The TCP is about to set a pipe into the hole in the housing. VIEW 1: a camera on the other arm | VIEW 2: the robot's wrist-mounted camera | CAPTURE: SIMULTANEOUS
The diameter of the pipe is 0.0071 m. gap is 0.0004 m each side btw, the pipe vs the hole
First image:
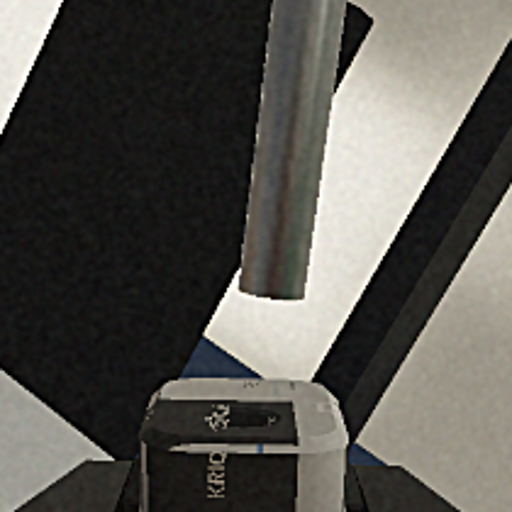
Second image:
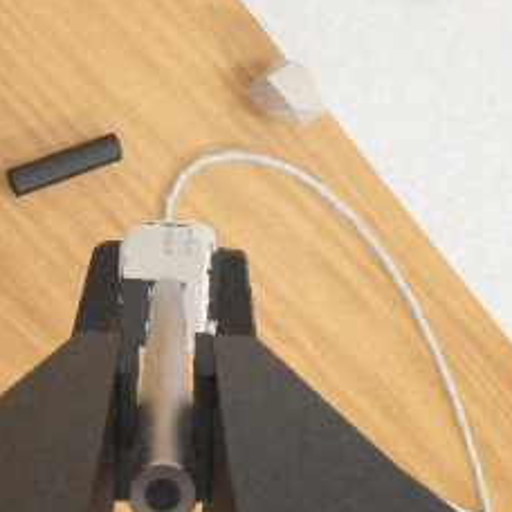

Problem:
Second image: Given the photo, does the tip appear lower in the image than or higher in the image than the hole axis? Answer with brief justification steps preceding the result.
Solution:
Tip at (168, 292), hole at (159, 312)
Gap along the axis ≈ 11.9 mm
Pushed straight in, it lands at (173, 287)
Its miss has a component of 25.2 px up in the image
Scale that way ≈ 4.2 px/mm
Offset = 25.2 / 4.2 = 6.0 mm
So: Higher

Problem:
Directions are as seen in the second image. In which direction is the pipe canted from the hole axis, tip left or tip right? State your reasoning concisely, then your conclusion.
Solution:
Tip at (168, 292)
50 mm back along its center line: (166, 333)
If it were straight, that would be at (138, 323)
The difference has a component of 28.7 px right
At about 5.48 px/mm, that's 28.7 / 5.48 = 5.2 mm
Its rear end leans asin(5.2 / 50) = 6° that way, so its tip points left
So: Left

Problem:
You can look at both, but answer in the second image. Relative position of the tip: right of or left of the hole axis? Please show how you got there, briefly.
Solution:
Tip at (168, 292), hole at (159, 312)
Gap along the axis ≈ 11.9 mm
Pushed straight in, it lands at (173, 287)
Its miss has a component of 14.3 px right
Scale that way ≈ 4.19 px/mm
Offset = 14.3 / 4.19 = 3.4 mm
So: Right

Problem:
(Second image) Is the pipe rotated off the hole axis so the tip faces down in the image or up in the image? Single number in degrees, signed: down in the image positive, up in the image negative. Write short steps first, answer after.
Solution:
Tip at (168, 292)
50 mm back along its center line: (166, 333)
If it were straight, that would be at (138, 323)
The difference has a component of 9.9 px down in the image
At about 5.47 px/mm, that's 9.9 / 5.47 = 1.8 mm
Its rear end leans asin(1.8 / 50) = 2° that way, so its tip points up in the image
So: -2
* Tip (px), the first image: (271, 293)
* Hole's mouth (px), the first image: (240, 416)
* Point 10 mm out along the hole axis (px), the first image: (241, 320)
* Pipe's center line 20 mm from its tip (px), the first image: (297, 92)
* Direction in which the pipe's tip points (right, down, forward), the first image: [-0.13, 0.92, 0.37]
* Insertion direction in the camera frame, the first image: [-0.02, 0.94, 0.35]
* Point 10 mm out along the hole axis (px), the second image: (154, 317)
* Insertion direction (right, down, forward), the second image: [0.10, -0.20, 0.97]
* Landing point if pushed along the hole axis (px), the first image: (268, 403)

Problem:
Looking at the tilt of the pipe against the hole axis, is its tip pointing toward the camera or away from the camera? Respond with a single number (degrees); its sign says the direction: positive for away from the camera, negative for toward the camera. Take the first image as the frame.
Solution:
2

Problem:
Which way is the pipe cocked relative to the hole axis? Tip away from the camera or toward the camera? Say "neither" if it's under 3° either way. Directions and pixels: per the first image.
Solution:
neither

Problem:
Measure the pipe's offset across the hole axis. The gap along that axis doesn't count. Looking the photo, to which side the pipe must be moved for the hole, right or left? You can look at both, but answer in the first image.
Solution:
Left
